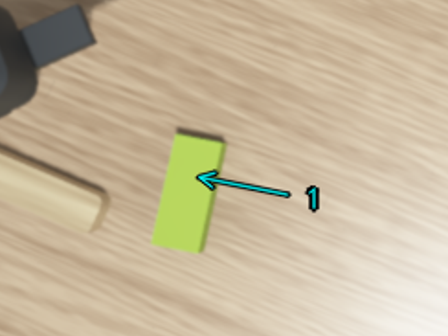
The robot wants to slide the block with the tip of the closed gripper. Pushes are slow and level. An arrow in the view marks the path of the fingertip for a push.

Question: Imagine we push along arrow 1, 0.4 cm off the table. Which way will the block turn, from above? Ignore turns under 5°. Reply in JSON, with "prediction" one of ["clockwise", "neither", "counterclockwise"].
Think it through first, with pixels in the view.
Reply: The push goes from (287, 194) to (199, 177).
In the view, it goes mostly left.
The center of mass is at (190, 193).
The push's line passes above the center of mass.
Pushing left, above the center of mass, turns it counterclockwise.
Answer: {"prediction": "counterclockwise"}
